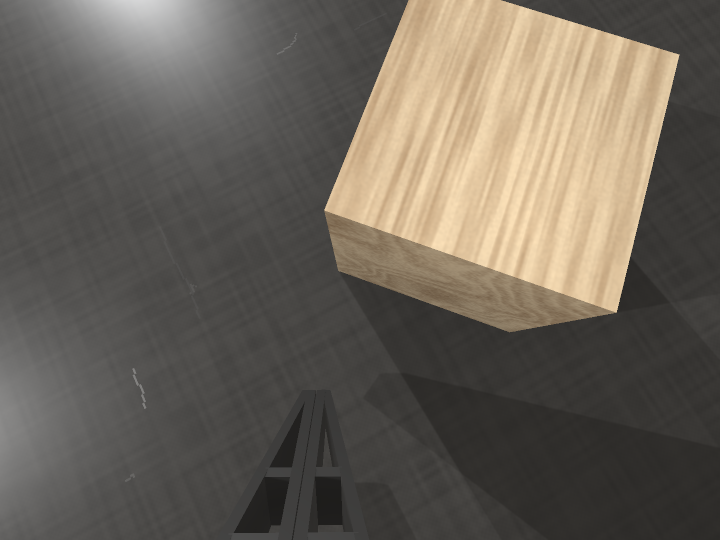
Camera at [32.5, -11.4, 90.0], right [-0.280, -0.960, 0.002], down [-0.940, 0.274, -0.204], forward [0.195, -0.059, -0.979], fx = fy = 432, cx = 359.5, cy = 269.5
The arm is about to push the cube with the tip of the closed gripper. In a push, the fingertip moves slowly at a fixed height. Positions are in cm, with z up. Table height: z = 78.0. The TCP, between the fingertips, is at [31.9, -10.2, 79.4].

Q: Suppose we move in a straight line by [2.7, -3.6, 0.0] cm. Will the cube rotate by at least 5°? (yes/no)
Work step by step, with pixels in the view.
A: The push goes from [317, 401] to [426, 251].
In the view, it goes mostly up.
The center of mass is at [472, 185]. Projected to the push's height, it's at [461, 203].
The push's line passes through the center of mass.
Pushing up, through the center of mass, slides it with almost no turn.
Answer: no
